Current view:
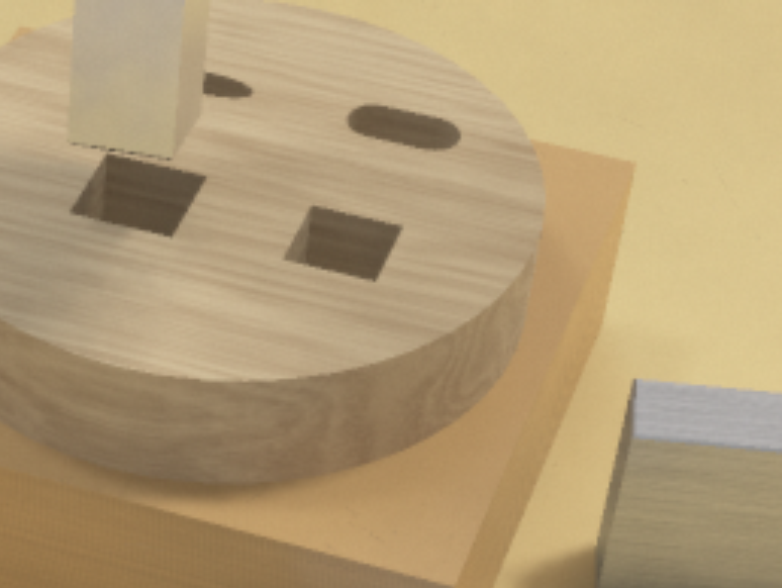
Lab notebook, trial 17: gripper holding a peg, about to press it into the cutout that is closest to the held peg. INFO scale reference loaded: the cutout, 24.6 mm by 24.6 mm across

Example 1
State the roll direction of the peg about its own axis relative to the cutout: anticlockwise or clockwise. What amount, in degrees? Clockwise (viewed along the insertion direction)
3° anticlockwise

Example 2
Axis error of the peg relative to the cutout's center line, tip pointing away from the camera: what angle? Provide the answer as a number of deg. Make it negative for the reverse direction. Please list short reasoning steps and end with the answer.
If it were straight, the peg would be seen about 55° from end-on
It's seen about 66° from end-on
Its rear end leans 66 - 55 = 11° further from the camera, so its tip points nearer to the camera
So: -11

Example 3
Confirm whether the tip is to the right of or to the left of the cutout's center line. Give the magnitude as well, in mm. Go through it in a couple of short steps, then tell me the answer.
Tip at (134, 132), cutout at (138, 194)
Gap along the axis ≈ 16.1 mm
Pushed straight in, it lands at (131, 192)
Its miss has a component of 7.5 px to the left
Scale that way ≈ 4.41 px/mm
Offset = 7.5 / 4.41 = 1.7 mm
So: 1.7 mm left

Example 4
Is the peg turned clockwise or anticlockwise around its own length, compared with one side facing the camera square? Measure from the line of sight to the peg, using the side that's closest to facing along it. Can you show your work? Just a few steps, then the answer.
Across its tip, its midline runs from (87, 125) to (182, 140)
Square to the camera, that would run from (85, 130) to (183, 135)
So it's rolled about 14° clockwise
So: clockwise

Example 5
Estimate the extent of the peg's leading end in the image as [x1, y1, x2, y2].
[72, 105, 194, 160]

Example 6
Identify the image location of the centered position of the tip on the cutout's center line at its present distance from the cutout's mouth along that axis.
(142, 134)
